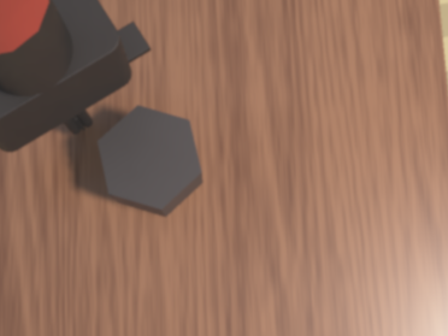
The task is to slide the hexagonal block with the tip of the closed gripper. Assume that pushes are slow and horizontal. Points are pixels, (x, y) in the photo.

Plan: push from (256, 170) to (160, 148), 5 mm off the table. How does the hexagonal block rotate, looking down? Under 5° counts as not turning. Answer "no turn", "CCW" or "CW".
CCW
